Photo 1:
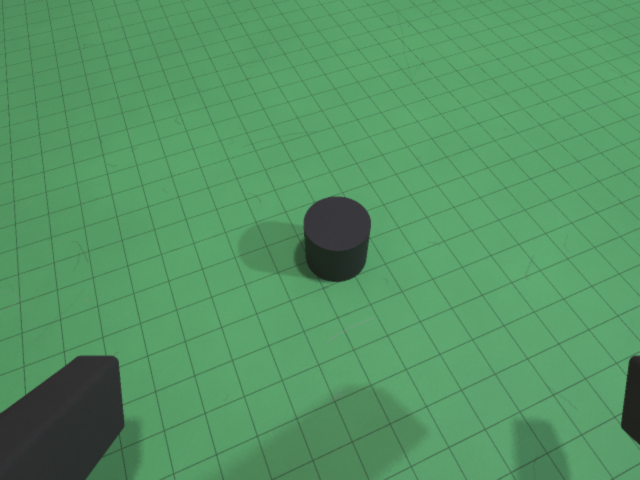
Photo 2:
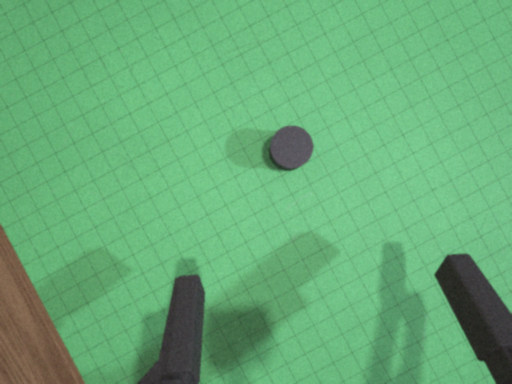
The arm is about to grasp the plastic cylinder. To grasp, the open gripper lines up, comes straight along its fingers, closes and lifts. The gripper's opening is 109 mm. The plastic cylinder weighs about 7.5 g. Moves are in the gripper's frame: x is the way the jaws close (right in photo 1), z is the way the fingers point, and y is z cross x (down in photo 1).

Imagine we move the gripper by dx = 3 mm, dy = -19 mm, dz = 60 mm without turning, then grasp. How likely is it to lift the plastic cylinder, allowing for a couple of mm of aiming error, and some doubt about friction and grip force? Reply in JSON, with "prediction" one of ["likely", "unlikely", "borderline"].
{"prediction": "borderline"}
